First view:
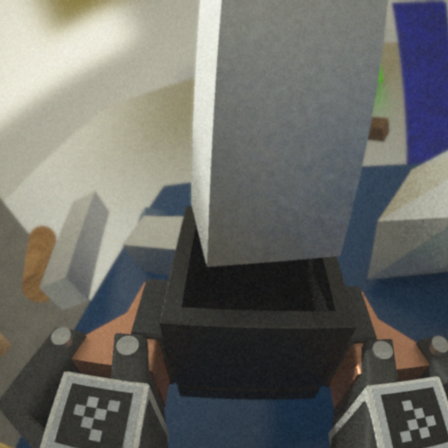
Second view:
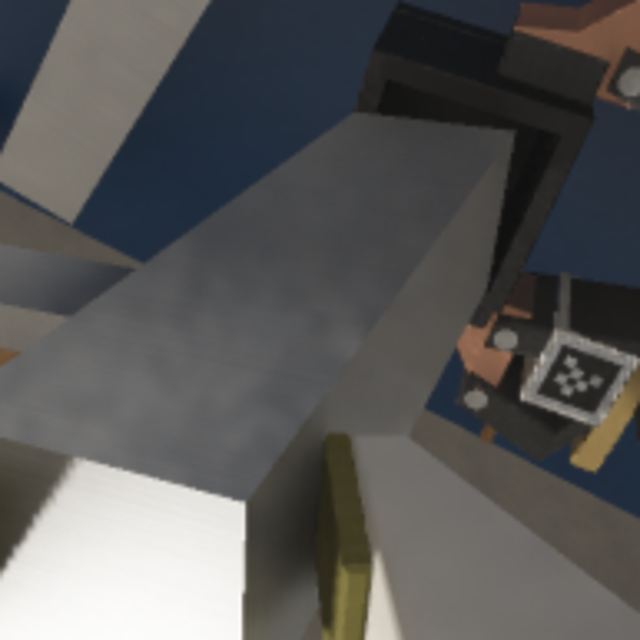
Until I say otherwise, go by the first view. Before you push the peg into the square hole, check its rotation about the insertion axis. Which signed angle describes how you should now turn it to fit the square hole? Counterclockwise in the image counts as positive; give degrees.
-13°

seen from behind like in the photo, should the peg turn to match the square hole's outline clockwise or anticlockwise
clockwise

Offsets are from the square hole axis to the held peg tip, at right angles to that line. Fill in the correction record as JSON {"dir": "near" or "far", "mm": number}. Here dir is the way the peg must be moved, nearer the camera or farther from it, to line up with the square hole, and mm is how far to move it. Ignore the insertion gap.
{"dir": "near", "mm": 3}

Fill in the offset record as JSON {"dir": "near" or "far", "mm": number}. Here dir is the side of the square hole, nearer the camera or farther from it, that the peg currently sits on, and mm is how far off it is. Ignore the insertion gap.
{"dir": "far", "mm": 3}

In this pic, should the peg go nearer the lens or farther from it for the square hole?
Nearer

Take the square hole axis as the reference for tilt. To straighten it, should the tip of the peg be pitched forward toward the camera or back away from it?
The tip should be pitched back away from the camera.

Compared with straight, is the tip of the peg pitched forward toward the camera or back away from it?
The tip is pitched forward toward the camera.
